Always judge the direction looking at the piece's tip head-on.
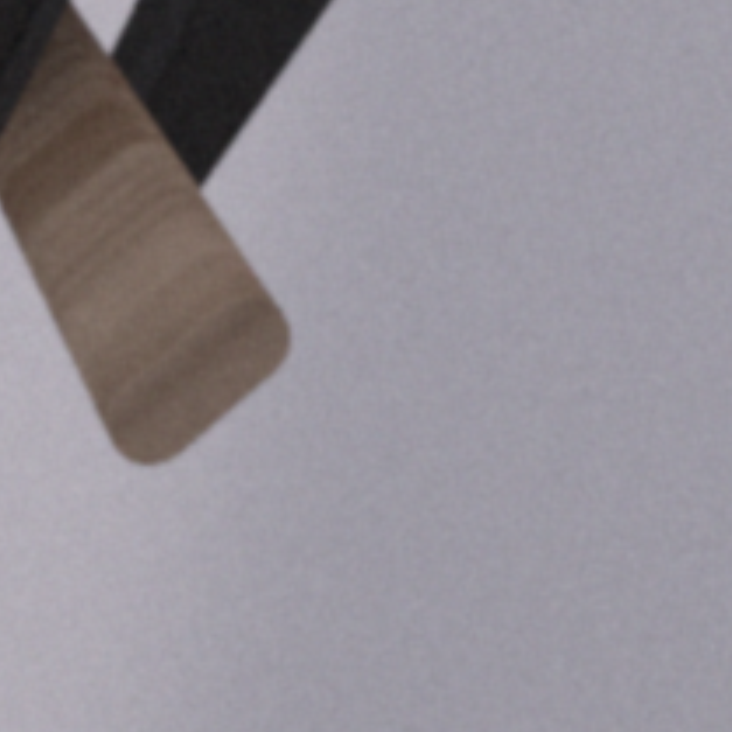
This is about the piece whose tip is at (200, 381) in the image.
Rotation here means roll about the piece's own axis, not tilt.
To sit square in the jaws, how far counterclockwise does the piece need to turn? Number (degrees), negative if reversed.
+15
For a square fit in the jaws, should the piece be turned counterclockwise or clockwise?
counterclockwise
